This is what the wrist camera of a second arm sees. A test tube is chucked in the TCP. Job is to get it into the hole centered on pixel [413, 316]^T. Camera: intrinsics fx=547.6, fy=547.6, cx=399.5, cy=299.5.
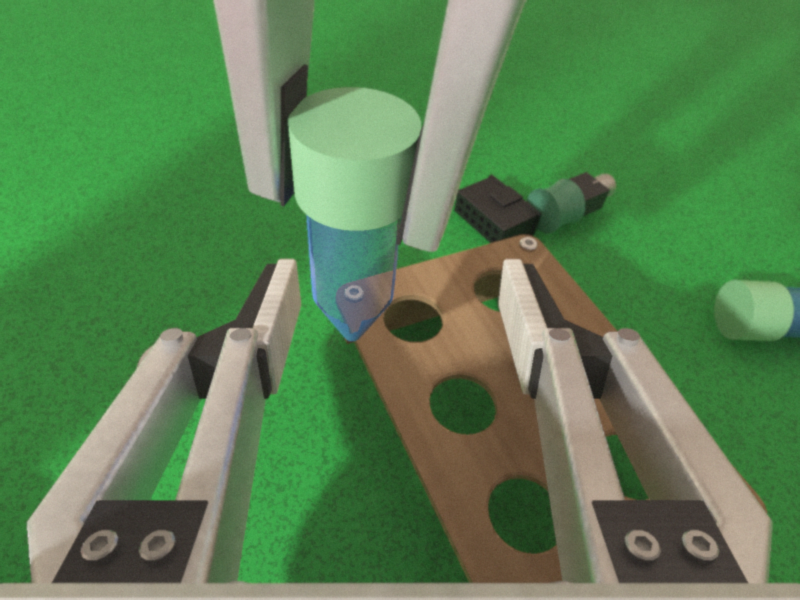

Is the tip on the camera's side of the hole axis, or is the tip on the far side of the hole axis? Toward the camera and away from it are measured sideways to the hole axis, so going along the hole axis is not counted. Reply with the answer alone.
camera's side
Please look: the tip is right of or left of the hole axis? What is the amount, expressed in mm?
15.3 mm left
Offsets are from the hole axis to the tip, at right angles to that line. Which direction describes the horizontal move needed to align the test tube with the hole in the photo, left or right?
Right
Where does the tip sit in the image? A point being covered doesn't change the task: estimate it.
[352, 333]
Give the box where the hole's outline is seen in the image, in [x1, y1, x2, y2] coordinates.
[383, 293, 443, 341]
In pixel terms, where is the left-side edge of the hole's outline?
[383, 314]
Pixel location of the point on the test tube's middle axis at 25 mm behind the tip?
[353, 257]
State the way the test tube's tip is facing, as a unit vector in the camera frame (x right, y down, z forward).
[-0.07, 0.65, 0.76]
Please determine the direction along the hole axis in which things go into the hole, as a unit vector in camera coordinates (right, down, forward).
[-0.07, 0.65, 0.76]
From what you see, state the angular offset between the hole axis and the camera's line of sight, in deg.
39
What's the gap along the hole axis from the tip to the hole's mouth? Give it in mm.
21.9 mm
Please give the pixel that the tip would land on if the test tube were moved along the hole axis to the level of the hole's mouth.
[352, 384]
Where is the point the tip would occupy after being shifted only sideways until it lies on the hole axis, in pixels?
[421, 264]
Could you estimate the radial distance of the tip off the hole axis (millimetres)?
29.0
